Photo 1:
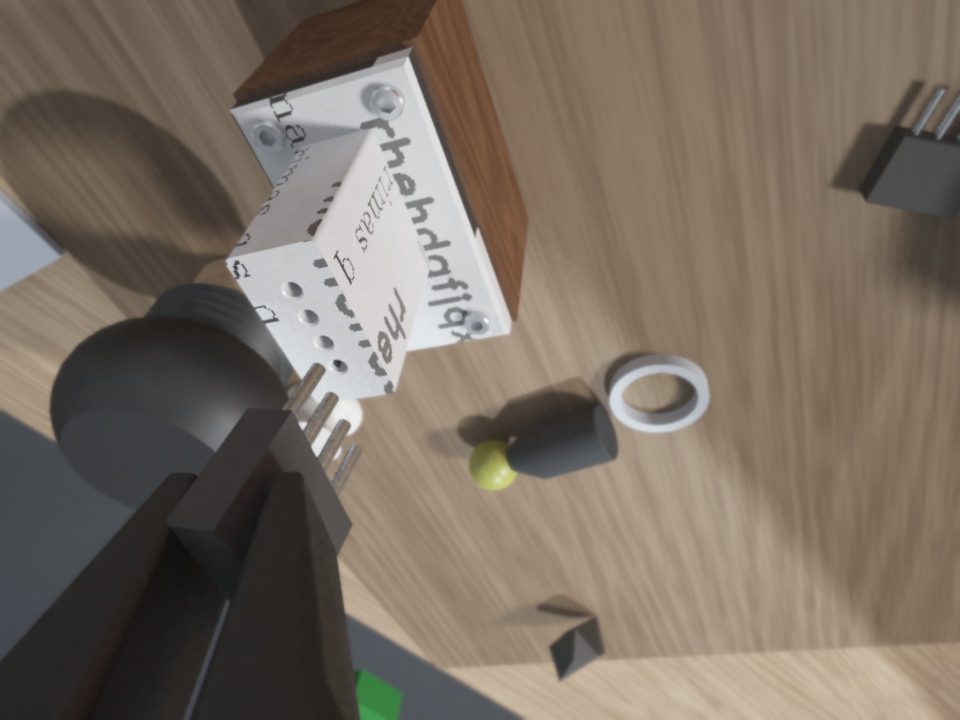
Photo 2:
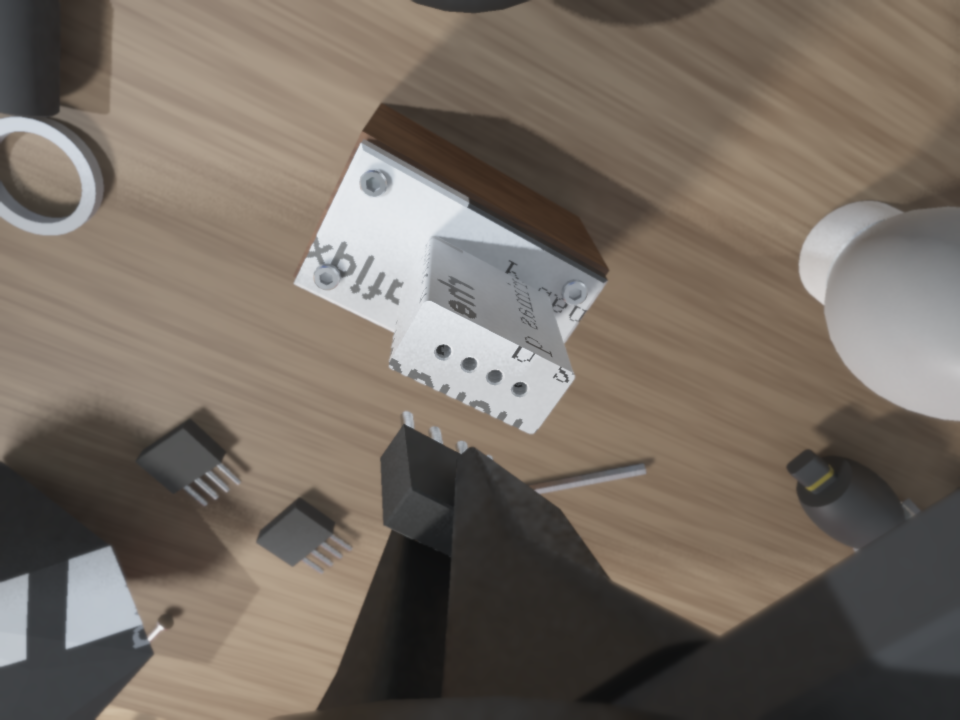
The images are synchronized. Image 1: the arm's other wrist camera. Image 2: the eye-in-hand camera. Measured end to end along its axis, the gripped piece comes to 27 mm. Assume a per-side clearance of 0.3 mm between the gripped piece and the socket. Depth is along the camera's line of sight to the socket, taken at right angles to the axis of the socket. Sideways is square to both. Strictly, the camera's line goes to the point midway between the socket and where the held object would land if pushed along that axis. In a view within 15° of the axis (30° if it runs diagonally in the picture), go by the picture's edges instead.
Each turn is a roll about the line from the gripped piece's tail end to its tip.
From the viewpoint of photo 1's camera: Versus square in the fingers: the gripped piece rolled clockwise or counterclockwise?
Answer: counterclockwise
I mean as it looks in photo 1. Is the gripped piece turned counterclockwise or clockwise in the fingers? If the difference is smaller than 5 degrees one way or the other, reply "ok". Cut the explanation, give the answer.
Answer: counterclockwise
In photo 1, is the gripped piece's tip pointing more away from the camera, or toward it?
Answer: away
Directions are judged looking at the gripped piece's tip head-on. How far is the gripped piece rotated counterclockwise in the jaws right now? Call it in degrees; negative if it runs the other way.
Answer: -7
